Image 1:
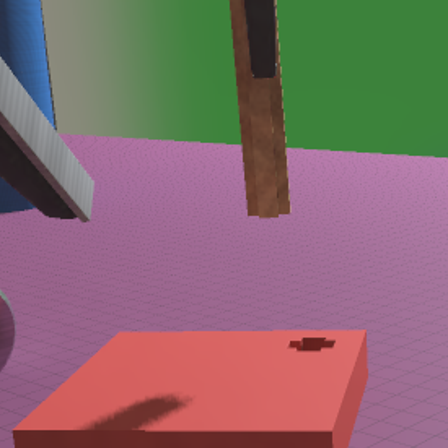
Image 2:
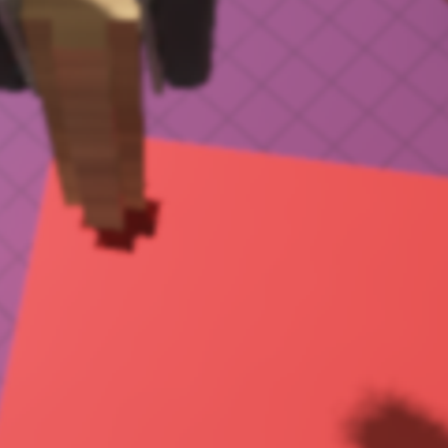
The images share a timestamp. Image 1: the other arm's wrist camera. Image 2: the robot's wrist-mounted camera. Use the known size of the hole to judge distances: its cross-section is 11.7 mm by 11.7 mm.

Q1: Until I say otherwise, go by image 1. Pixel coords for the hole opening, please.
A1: (310, 344)
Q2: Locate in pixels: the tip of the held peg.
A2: (269, 212)
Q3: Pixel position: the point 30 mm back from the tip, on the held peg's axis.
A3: (259, 86)
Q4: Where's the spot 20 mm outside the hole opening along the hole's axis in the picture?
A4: (306, 267)
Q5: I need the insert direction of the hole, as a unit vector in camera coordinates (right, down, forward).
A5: [0.05, 0.95, 0.30]
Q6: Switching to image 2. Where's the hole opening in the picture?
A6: (121, 214)
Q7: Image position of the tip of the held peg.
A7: (105, 189)
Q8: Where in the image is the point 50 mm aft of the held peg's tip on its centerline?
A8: (82, 7)
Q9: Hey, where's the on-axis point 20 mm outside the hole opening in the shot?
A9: (105, 169)
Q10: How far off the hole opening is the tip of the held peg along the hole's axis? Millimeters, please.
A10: 34.5 mm
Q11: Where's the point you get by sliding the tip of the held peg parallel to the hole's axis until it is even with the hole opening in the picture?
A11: (132, 266)
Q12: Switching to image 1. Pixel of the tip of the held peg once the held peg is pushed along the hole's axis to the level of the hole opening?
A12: (278, 348)
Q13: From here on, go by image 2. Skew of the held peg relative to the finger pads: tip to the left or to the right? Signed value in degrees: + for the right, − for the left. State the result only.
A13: -4
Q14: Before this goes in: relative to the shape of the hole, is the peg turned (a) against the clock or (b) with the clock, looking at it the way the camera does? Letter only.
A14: a
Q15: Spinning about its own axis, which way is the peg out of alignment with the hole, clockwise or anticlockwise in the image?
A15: It's out anticlockwise.
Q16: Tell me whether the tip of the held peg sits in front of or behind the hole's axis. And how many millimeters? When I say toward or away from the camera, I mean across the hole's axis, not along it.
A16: in front, 8.4 mm
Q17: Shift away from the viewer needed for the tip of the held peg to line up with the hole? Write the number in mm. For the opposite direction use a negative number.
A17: 8.4
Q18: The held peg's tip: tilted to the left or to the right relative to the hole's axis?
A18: left
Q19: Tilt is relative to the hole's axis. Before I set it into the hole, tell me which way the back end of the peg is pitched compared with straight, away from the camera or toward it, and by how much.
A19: Toward the camera by 2°
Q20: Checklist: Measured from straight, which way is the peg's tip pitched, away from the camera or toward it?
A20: The tip is pitched 2° away from the camera.
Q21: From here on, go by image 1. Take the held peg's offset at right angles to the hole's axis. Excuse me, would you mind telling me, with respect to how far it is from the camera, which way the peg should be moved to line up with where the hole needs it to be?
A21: Farther from the camera
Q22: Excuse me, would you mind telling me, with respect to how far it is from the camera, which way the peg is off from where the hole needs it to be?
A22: Too near the camera
